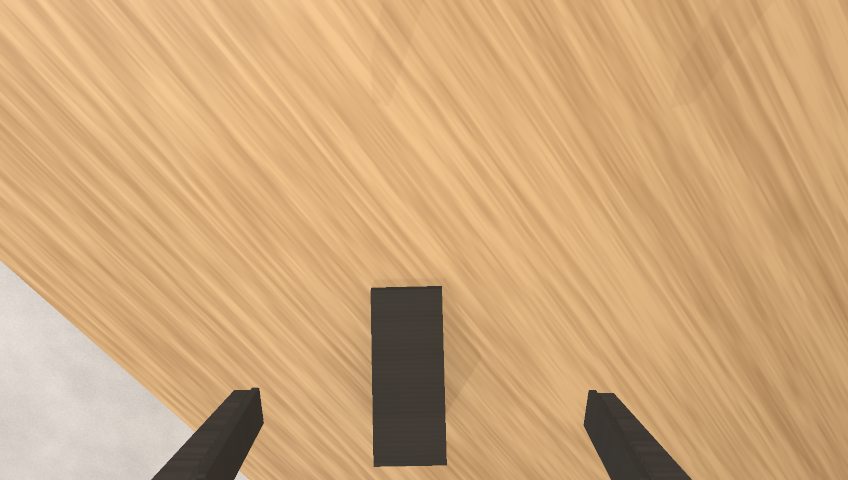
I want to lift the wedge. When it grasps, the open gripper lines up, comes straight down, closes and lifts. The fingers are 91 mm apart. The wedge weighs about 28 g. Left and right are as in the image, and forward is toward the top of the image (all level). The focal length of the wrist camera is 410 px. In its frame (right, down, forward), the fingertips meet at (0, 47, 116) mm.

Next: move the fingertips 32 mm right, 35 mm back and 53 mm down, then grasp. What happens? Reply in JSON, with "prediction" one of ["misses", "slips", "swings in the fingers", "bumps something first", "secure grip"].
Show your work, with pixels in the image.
Open fingertips: (392, 390) and (604, 391)
Their height above the table: 10 mm
Way in: a finger hits the wedge at (389, 418).
Answer: {"prediction": "bumps something first"}
